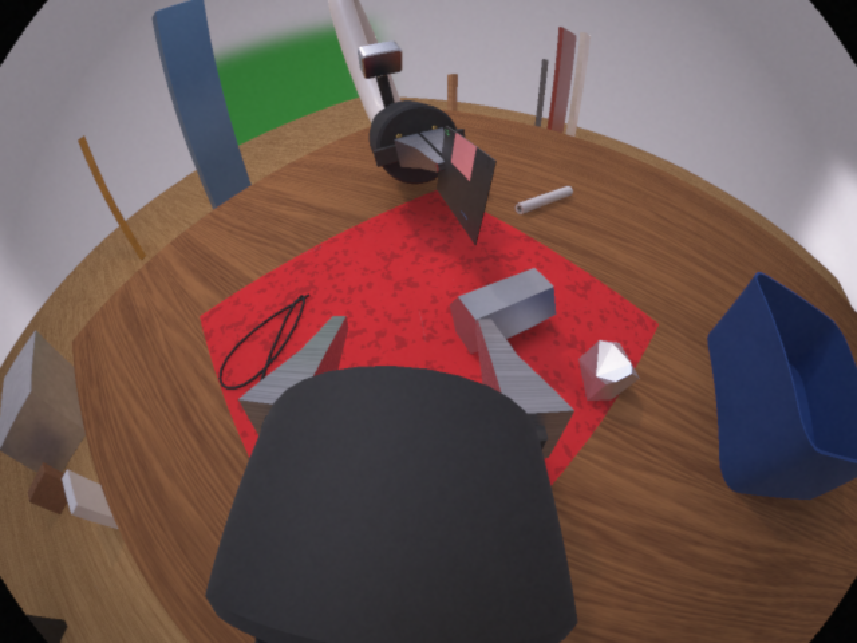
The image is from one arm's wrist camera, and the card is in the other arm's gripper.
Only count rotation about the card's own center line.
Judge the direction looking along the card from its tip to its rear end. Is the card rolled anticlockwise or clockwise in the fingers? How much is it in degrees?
17° clockwise
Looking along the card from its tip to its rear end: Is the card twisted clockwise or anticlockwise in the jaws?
clockwise
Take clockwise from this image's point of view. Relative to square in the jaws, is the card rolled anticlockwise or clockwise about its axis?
clockwise
